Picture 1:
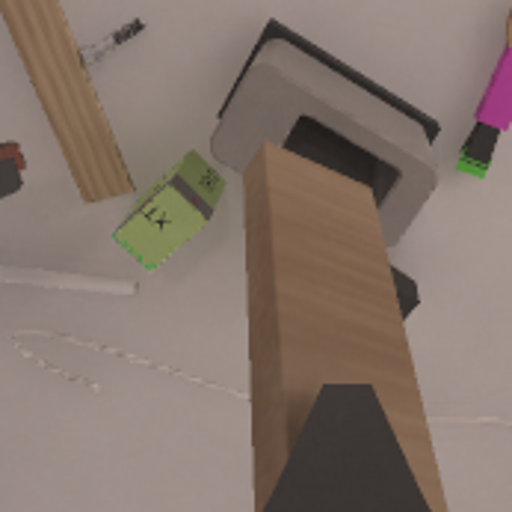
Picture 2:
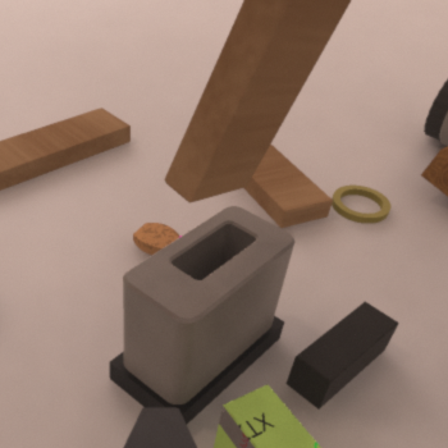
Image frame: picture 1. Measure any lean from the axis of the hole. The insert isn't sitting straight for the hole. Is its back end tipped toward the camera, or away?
Away
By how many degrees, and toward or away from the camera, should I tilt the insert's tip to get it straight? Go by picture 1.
17.4 degrees, away from the camera.
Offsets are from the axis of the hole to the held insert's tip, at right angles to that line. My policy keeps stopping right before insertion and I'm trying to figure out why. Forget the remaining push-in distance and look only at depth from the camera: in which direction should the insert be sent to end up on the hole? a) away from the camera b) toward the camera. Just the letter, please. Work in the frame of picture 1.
a
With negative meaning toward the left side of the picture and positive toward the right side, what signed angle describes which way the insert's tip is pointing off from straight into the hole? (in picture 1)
-8.9°
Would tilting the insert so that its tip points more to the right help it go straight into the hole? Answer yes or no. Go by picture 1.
yes
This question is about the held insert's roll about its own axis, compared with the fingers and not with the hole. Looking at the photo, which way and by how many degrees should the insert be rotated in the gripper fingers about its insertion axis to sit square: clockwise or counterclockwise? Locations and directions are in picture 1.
counterclockwise, 30.1°
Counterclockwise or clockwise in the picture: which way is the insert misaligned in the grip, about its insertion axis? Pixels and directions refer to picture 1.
clockwise
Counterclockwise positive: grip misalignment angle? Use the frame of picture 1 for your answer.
-30.1°
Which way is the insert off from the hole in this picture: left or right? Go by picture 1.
left
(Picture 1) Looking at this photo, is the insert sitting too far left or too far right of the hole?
It's sitting too far left.
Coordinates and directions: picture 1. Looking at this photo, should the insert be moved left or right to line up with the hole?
It should be moved right.
